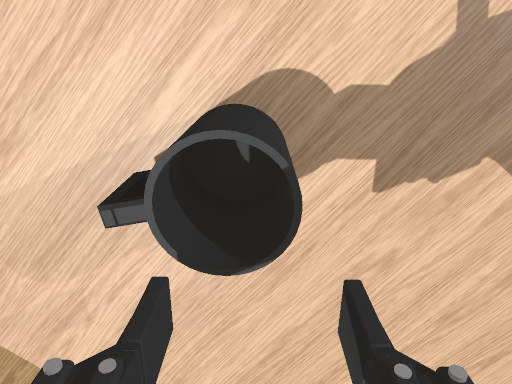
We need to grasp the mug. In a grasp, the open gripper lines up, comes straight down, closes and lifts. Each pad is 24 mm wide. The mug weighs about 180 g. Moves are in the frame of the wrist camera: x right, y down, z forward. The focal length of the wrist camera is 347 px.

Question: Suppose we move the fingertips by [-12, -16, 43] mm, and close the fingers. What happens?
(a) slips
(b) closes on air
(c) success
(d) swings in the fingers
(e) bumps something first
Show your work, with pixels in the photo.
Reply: Open fingertips: [169, 247] and [298, 249]
Their height above the table: 63 mm
Way in: clear.
The fingers overlap it by 25 mm from their tips.
They meet a corner or a slope.
That's too steep for friction to hold.
Answer: a
